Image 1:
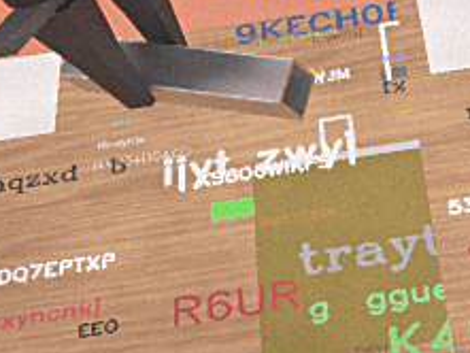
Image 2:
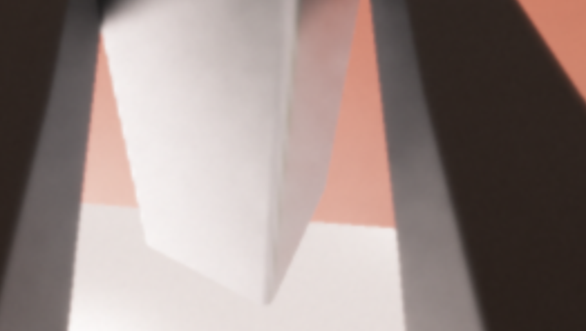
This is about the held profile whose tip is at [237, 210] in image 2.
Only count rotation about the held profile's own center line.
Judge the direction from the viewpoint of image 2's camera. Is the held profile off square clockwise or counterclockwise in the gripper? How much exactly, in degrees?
clockwise, 26.9°
